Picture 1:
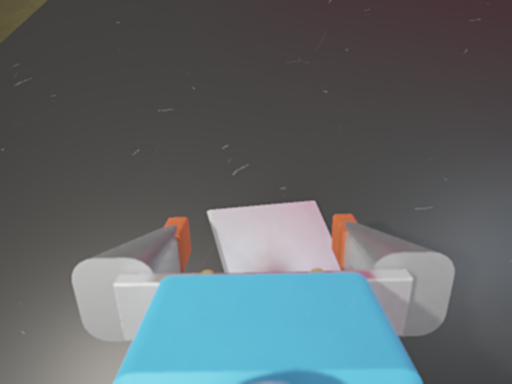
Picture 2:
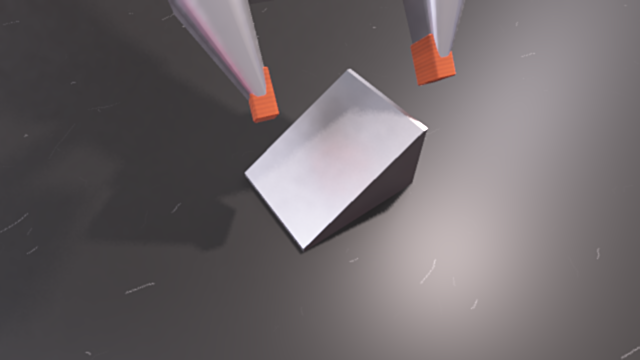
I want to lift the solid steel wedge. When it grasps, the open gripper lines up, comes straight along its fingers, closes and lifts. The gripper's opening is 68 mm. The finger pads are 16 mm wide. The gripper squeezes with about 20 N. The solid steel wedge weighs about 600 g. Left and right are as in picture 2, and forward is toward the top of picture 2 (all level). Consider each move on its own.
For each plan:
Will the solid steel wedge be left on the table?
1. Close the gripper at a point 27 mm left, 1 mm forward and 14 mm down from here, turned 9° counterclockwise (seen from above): Yes.
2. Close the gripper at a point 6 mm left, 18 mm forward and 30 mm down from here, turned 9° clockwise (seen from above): Yes.
